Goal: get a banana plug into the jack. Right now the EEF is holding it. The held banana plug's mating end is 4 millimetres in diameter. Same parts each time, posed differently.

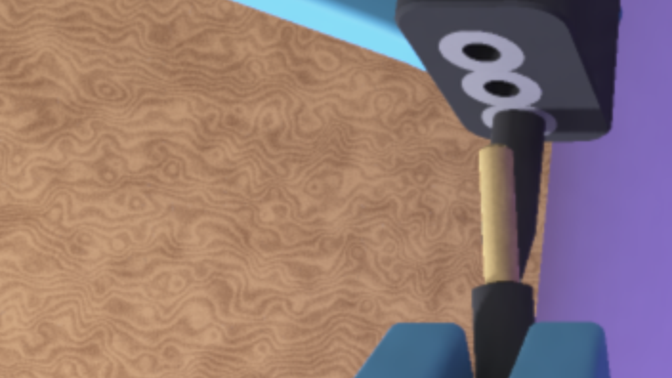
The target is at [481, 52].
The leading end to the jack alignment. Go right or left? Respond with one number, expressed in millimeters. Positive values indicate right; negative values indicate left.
-2.9
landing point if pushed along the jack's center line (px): [504, 67]
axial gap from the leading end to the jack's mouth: 11.1 mm

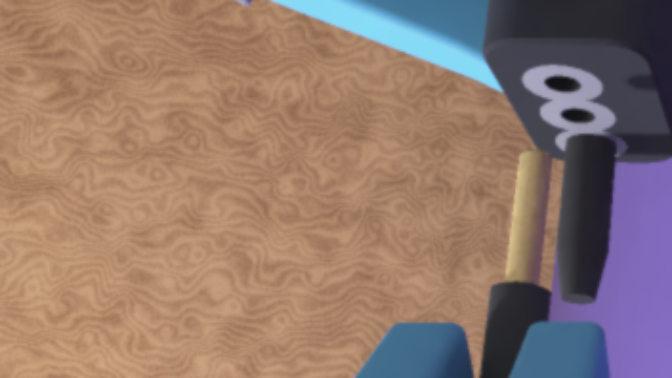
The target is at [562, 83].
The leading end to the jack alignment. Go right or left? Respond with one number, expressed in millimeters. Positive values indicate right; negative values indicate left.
+2.3
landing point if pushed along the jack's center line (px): [543, 82]
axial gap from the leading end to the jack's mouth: 9.8 mm

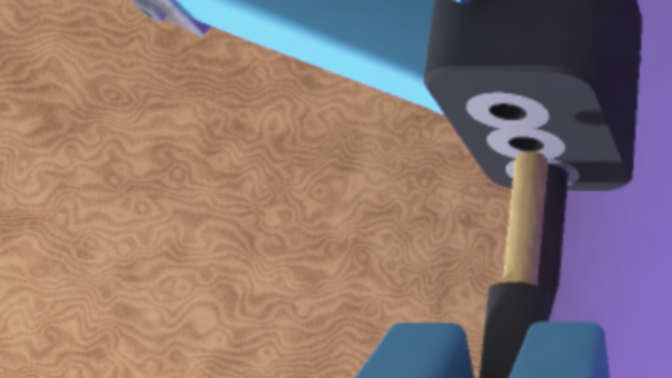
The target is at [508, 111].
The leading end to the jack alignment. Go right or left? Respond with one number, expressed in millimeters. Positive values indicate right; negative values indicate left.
-3.4
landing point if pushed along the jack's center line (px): [535, 118]
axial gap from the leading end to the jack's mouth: 5.1 mm

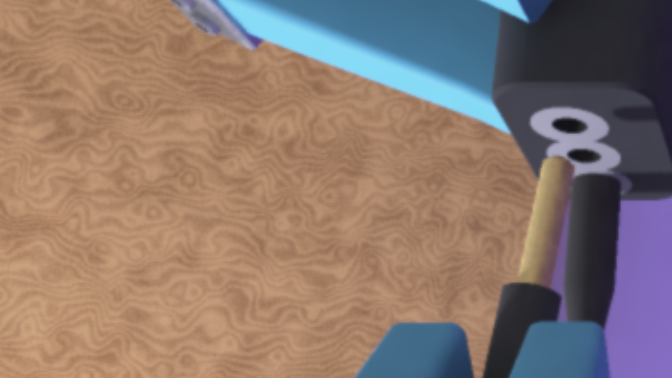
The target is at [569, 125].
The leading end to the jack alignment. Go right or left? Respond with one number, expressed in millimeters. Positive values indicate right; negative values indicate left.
+0.8
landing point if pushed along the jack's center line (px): [564, 115]
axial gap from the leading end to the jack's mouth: 6.4 mm
